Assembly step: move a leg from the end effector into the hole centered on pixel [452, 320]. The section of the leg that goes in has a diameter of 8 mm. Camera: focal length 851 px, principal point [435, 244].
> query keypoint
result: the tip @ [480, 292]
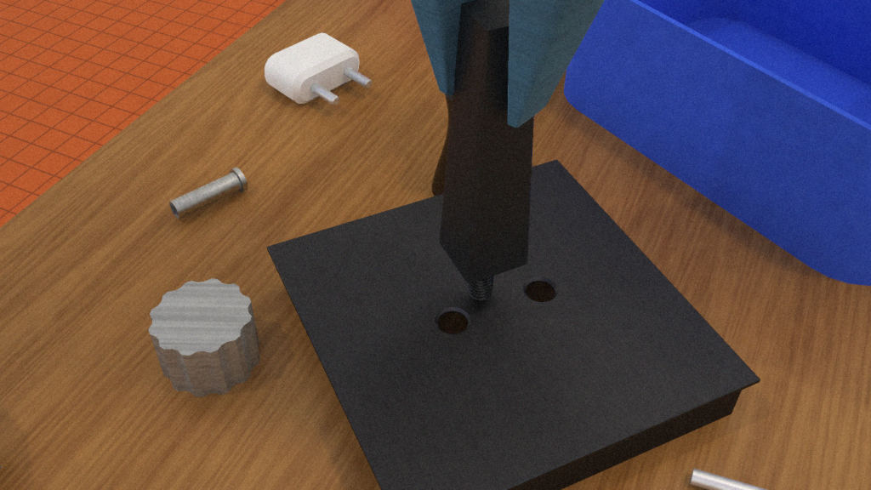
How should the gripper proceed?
Move the leg 8.1 mm left and 11.4 mm to the near side. Then guide it straight in.
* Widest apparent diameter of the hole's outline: 30 px
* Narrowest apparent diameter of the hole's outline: 23 px
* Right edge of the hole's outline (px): [467, 321]
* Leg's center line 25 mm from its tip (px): [484, 235]
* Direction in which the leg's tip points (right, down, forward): [-0.01, 0.72, 0.69]
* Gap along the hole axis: 1.3 mm
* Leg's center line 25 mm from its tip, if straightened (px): [484, 235]
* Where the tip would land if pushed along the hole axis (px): [479, 295]
